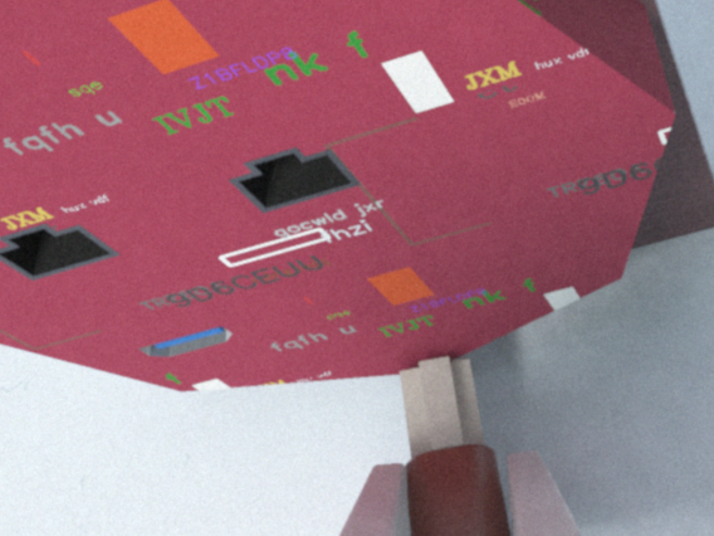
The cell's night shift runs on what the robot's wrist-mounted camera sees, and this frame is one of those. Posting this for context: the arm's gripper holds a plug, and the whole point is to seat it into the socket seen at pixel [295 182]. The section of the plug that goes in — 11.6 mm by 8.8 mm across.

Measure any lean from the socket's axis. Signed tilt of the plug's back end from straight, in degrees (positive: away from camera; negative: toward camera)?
-2°
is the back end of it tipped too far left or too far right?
right
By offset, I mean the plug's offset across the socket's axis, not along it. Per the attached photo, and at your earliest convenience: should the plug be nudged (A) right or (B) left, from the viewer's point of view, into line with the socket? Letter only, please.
B
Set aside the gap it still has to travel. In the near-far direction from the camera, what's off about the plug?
It's too far from the camera.
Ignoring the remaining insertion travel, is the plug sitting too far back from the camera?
Yes.
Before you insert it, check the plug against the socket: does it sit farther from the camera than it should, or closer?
Farther
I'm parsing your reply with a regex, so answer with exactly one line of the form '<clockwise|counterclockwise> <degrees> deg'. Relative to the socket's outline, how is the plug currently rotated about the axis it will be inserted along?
clockwise 18 deg
